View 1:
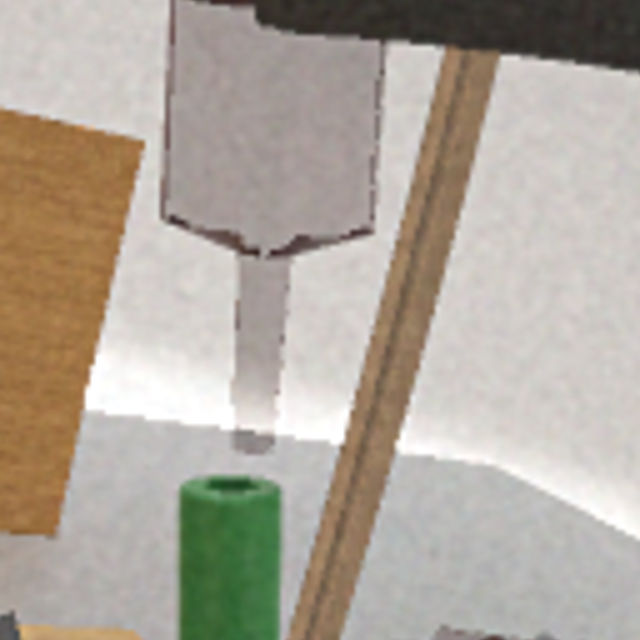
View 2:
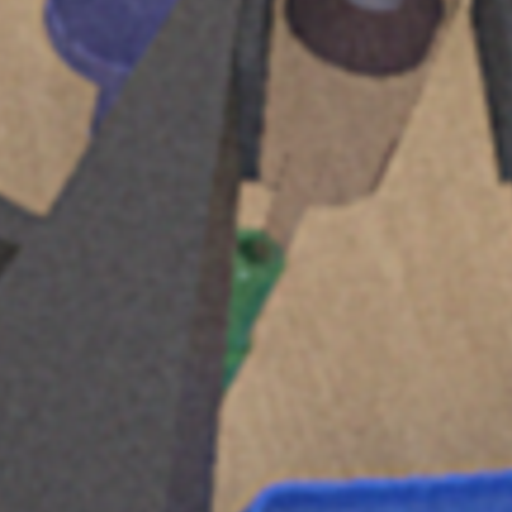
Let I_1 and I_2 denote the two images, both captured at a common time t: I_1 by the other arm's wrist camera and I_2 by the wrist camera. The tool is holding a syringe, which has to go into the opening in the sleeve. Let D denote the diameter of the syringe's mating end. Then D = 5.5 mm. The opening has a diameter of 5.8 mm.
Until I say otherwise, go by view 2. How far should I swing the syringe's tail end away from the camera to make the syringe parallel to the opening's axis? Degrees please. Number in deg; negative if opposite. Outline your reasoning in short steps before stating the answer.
Tip at [270, 251]
30 mm back along its center line: [322, 115]
If it were straight, that would be at [340, 113]
The difference has a component of 9.0 px closer to the camera
At about 4.59 px/mm, that's 9.0 / 4.59 = 2.0 mm
Its tail end leans asin(2.0 / 30) = 4° that way, so its tip points farther from the camera
=> 4

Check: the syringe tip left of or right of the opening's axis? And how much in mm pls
Right, 2.2 mm

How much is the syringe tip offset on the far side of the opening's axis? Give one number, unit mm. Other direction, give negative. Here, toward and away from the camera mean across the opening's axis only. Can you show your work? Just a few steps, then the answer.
View 2: tip at [270, 251], opening at [254, 251]
View 1: tip at [252, 448], opening at [231, 485]
Let g be the gap along the axis, d the offset away from view 2's camera, and s the offset to the right in view 2
s ≈ 2.2 mm
In view 2 it looks 1.2 mm out along the axis: 0.69 g + 0.72 d - 0.01 s = 1.2
In view 1 it looks 2.2 mm across the axis (right is positive): -0.98 d + 0.2 s = 2.2
Solving: g = 3.6 mm, d = -1.8 mm
=> -1.8

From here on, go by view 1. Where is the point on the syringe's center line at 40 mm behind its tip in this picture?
[276, 63]

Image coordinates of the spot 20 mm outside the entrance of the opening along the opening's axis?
[232, 293]

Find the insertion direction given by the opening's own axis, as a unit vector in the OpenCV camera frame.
[0.00, 0.96, 0.27]

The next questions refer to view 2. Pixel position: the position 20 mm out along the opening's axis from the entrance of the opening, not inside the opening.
[296, 166]

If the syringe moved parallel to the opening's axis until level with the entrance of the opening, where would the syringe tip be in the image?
[263, 265]

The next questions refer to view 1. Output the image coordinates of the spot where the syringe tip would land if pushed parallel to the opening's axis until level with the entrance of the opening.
[251, 482]

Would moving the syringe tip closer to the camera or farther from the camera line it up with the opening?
Closer

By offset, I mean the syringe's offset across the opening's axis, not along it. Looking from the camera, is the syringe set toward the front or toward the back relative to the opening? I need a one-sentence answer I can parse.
It is set toward the back.

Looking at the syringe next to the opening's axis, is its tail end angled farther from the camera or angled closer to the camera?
Closer

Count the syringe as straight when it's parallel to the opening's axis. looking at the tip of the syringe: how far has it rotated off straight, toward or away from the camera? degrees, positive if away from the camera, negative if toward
+4°

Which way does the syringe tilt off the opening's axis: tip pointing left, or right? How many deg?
Left, 3 degrees
